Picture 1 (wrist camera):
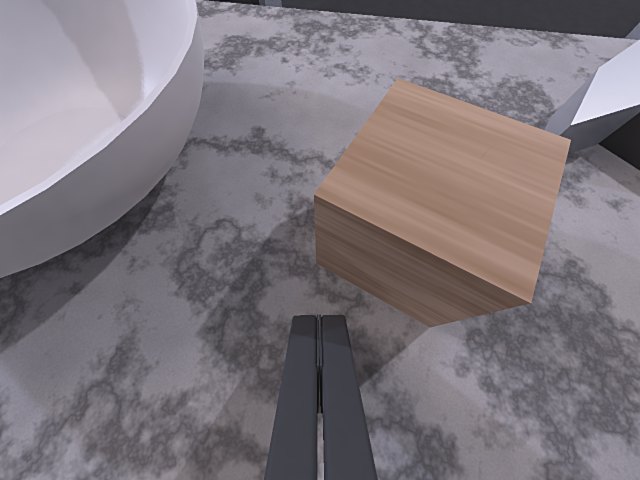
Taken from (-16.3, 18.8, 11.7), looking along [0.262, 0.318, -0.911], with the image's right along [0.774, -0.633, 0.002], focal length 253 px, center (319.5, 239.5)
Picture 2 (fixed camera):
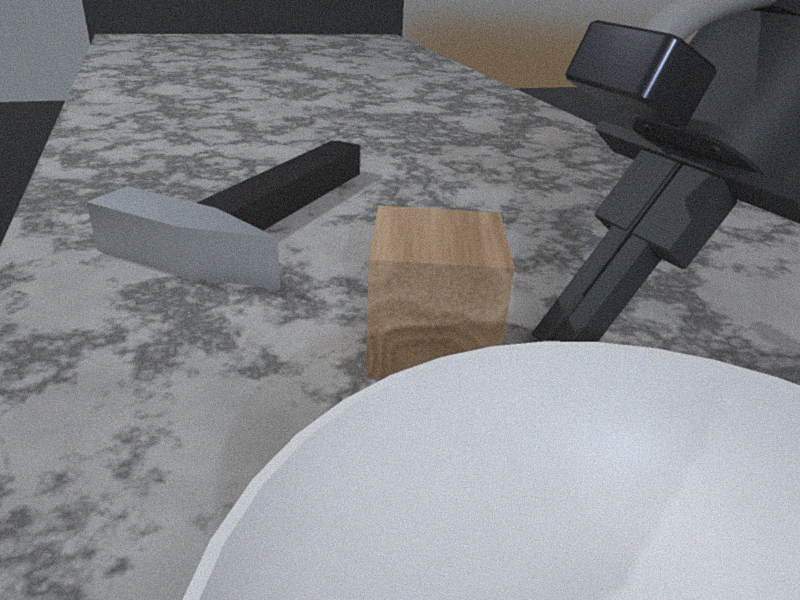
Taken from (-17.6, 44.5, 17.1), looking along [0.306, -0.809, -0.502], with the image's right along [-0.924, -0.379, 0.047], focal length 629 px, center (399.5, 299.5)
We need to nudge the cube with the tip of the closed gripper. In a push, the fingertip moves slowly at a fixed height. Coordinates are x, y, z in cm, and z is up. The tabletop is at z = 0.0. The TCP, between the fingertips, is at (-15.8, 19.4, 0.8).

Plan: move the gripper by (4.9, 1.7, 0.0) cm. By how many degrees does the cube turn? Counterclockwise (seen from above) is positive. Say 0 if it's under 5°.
-14

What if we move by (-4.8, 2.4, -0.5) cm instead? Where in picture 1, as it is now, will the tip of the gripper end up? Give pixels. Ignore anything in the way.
(189, 364)

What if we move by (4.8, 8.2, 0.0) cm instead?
(293, 154)

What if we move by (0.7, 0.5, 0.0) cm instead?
(324, 312)

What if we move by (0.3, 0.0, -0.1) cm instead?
(324, 329)
